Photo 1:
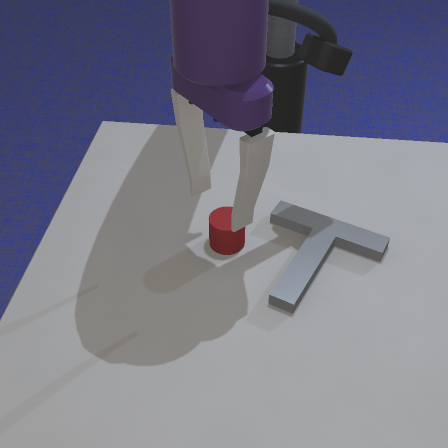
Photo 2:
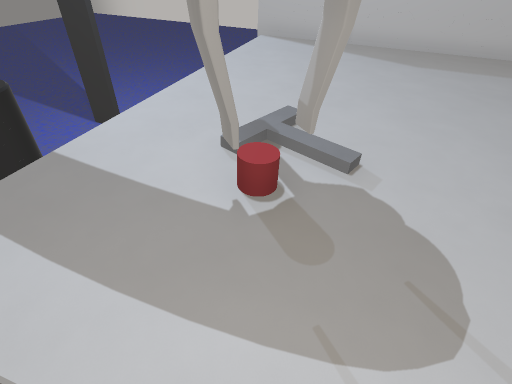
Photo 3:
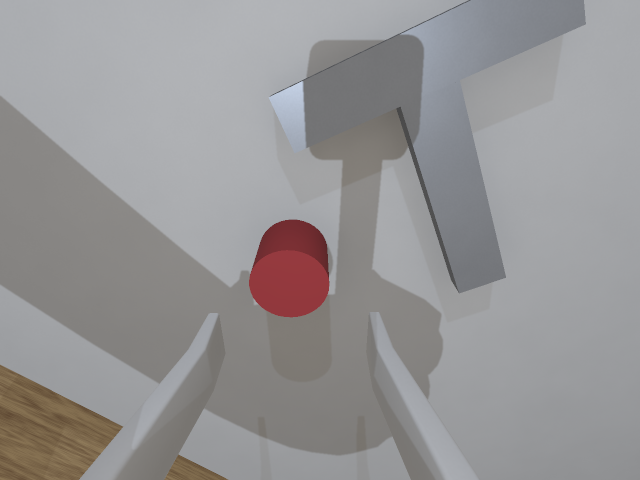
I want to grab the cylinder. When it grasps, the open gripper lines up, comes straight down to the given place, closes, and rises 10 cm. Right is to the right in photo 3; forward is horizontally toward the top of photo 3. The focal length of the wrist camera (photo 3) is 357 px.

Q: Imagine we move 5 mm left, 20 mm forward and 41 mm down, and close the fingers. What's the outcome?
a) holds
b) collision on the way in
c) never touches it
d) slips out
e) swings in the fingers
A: a
